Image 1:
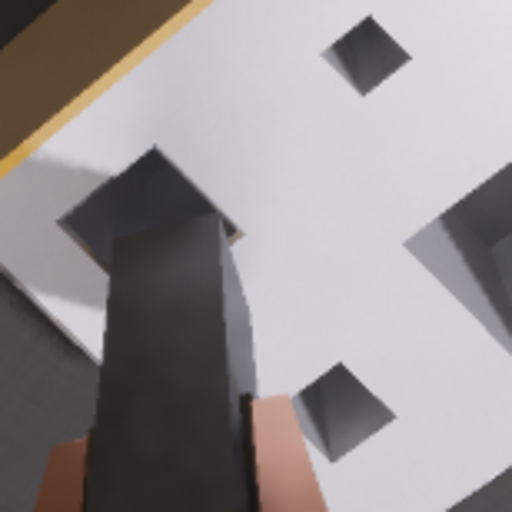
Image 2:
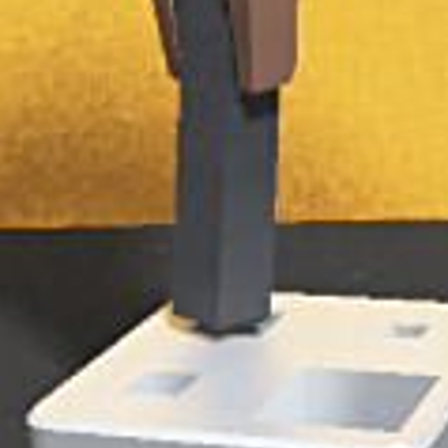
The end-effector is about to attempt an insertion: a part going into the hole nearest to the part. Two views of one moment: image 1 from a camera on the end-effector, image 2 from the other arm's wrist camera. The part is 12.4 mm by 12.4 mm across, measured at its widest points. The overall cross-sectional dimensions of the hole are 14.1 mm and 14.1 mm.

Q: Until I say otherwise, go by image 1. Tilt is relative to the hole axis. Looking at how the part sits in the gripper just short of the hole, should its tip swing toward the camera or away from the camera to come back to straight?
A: Its tip should swing 7.4° toward the camera.

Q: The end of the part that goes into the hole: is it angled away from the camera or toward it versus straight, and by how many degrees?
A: Away from the camera, 7.4°

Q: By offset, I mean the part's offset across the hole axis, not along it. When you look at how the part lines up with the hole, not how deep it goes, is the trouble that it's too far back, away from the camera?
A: Yes

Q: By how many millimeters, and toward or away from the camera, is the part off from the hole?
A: 4.5 mm away from the camera.

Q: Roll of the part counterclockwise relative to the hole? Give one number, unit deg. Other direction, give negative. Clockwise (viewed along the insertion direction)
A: -25.5

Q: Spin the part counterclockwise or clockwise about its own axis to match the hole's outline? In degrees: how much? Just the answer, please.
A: Counterclockwise, 25.5°

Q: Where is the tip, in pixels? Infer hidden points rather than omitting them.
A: (181, 272)

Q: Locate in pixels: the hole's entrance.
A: (149, 228)

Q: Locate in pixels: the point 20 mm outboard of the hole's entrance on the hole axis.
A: (150, 323)

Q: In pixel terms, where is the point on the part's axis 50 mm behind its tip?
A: (182, 506)

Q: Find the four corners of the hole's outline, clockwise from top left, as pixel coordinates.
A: (62, 222), (153, 148), (238, 233), (146, 305)

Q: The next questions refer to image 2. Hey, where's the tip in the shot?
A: (220, 319)

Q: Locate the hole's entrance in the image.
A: (235, 320)

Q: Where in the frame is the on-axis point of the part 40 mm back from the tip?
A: (229, 92)

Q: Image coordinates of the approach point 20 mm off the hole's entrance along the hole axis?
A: (227, 212)

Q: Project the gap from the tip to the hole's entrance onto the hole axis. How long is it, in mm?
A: 2.0 mm

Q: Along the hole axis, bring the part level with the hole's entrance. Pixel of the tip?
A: (221, 330)

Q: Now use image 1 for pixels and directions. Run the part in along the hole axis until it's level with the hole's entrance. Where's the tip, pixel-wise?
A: (181, 263)

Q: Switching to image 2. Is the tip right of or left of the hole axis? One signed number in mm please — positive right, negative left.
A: -2.6
